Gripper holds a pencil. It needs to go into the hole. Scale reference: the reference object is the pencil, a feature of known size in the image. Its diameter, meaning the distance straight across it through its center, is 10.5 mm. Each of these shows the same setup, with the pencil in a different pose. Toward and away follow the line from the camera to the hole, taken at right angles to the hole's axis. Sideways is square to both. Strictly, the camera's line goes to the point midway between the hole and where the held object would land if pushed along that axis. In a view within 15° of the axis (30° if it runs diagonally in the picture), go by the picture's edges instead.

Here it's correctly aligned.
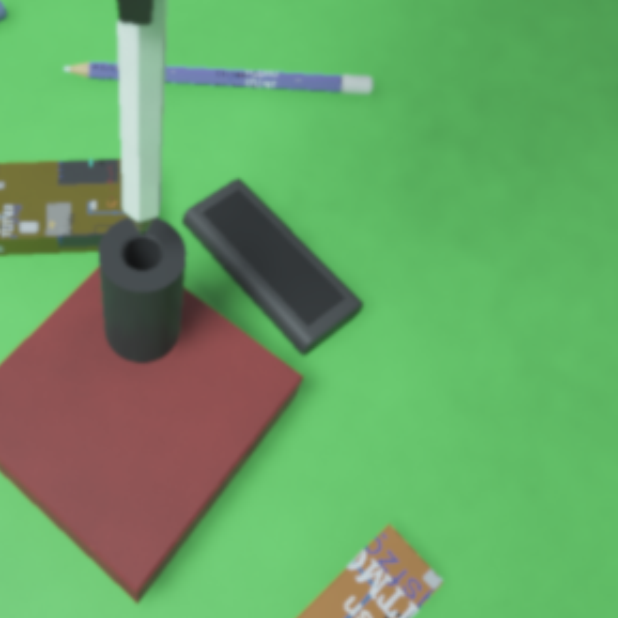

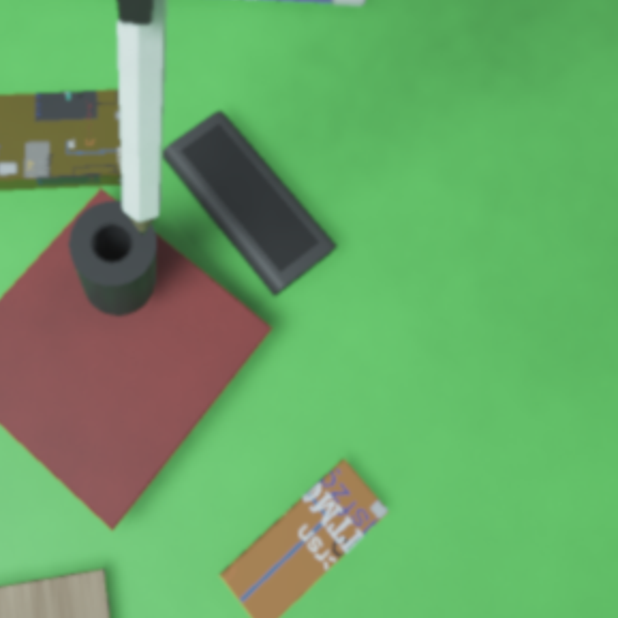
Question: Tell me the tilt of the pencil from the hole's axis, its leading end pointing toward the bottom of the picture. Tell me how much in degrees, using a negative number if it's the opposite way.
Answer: 16
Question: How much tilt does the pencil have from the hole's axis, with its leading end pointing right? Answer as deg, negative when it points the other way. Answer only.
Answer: -1
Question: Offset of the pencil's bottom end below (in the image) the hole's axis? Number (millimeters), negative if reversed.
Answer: 0.6
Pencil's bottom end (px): (142, 233)
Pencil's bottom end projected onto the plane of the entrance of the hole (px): (143, 244)
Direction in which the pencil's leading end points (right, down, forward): [-0.01, 0.61, 0.79]

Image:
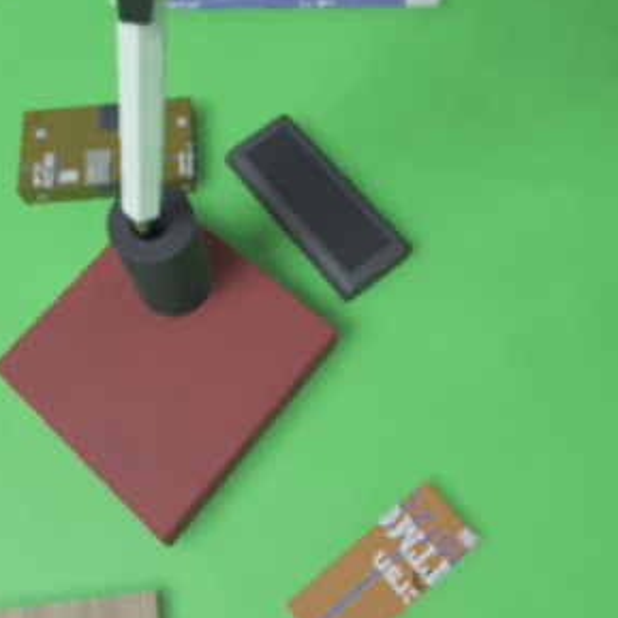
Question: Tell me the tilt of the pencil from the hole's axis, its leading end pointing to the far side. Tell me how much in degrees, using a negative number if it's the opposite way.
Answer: -4
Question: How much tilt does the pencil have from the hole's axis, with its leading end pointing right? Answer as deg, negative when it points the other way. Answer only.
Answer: -13
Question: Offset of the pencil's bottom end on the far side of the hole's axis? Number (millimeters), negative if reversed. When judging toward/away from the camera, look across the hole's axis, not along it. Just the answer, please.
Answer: -3.2
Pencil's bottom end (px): (142, 233)
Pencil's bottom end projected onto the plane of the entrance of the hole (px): (143, 235)
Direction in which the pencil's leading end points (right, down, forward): [-0.01, 0.61, 0.79]

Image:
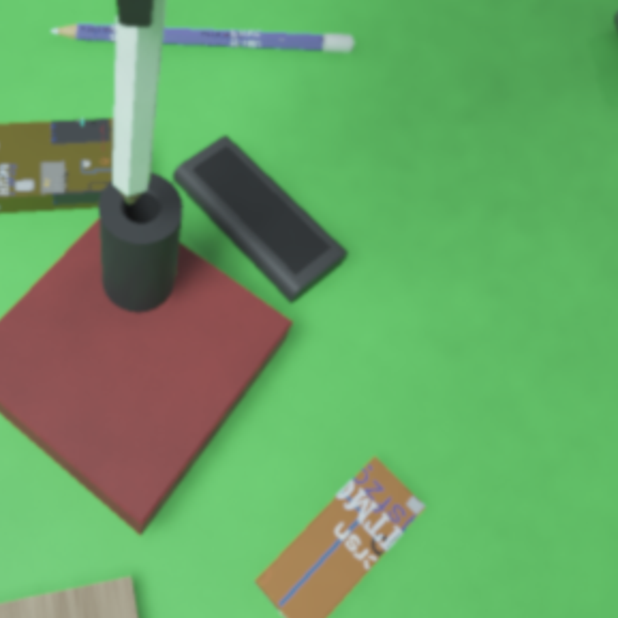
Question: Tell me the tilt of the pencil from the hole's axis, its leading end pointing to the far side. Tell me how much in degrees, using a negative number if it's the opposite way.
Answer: 3
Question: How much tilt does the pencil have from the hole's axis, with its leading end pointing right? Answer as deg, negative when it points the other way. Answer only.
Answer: -1
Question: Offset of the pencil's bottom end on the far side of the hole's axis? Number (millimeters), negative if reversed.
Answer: -6.3
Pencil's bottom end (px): (130, 203)
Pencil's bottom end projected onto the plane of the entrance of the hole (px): (129, 224)
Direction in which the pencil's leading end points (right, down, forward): [-0.05, 0.53, 0.84]

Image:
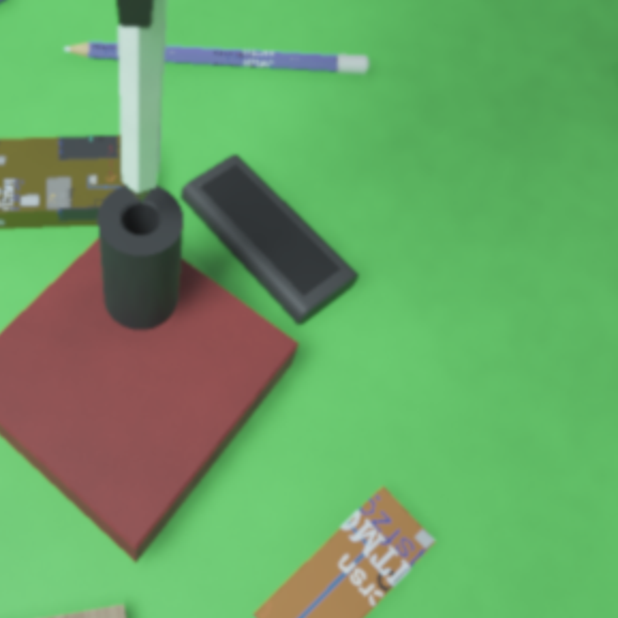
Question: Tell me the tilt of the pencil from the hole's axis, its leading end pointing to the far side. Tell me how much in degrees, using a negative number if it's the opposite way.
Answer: 6
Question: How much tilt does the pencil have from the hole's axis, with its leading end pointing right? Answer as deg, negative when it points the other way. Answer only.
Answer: 0
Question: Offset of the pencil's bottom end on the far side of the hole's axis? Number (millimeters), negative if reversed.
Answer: 0.0
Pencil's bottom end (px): (140, 200)
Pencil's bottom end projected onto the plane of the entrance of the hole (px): (140, 217)
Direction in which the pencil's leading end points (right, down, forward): [-0.02, 0.52, 0.85]

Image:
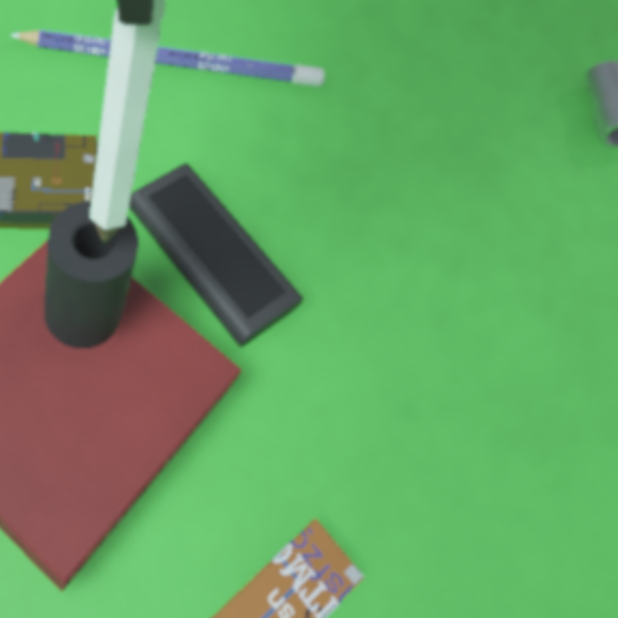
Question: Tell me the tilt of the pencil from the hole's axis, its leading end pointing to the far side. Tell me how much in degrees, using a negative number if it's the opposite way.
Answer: -4
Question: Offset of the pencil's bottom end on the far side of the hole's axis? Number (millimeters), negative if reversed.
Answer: -1.9
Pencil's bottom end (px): (104, 242)
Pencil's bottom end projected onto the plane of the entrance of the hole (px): (103, 247)
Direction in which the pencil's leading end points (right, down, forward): [-0.13, 0.63, 0.77]

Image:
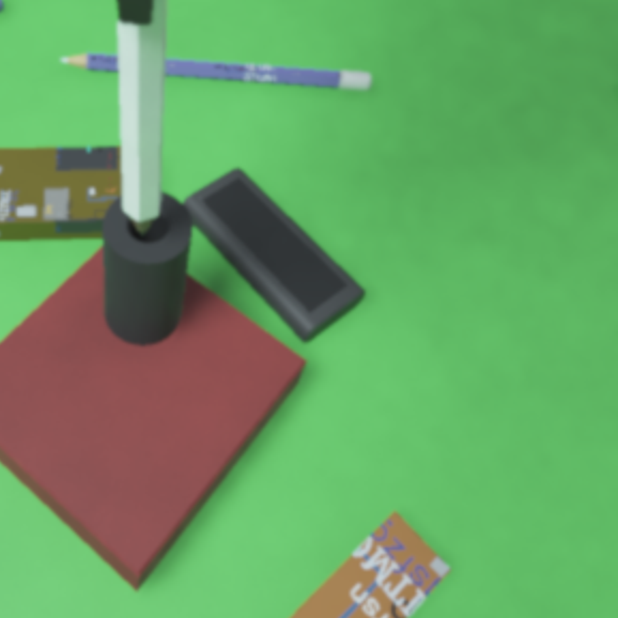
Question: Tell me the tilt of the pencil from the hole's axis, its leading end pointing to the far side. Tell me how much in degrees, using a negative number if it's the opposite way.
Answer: 2
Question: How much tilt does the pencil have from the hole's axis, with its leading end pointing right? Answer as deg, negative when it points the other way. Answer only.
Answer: 2
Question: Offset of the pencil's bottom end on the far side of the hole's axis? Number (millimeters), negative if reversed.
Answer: -3.9
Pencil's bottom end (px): (142, 233)
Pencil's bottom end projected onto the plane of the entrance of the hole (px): (142, 236)
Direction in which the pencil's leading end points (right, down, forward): [-0.01, 0.61, 0.79]

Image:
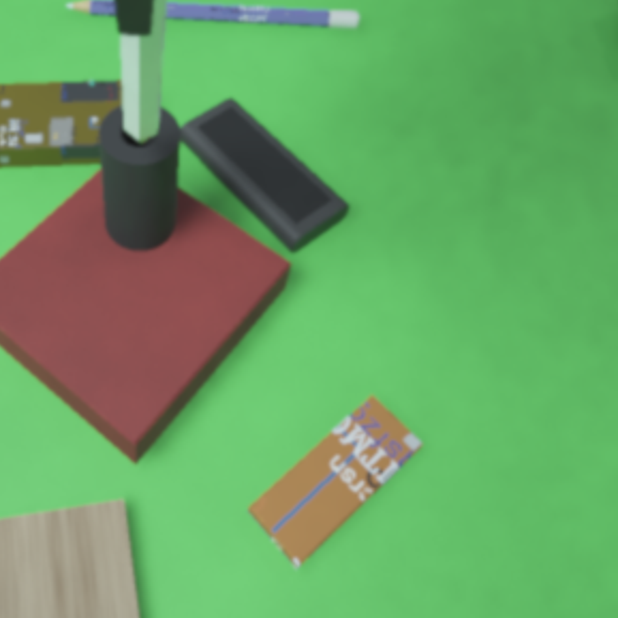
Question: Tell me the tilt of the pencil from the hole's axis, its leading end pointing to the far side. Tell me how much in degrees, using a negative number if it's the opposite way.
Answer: 18
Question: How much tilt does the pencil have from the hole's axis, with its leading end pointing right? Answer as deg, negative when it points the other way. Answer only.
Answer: 0
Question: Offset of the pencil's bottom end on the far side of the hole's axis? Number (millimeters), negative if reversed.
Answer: -9.7
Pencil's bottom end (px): (141, 141)
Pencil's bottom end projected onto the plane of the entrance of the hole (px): (141, 156)
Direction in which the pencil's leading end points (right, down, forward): [-0.02, 0.35, 0.94]
